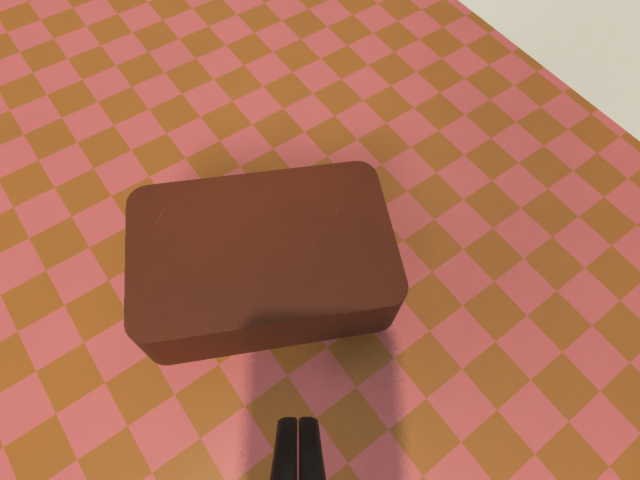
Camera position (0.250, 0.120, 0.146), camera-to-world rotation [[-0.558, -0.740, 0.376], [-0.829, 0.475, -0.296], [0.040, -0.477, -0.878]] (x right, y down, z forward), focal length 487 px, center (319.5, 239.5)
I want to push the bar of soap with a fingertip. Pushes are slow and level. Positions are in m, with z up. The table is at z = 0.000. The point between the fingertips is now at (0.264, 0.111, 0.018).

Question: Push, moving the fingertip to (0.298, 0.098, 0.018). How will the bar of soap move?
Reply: It slides along with almost no turn.
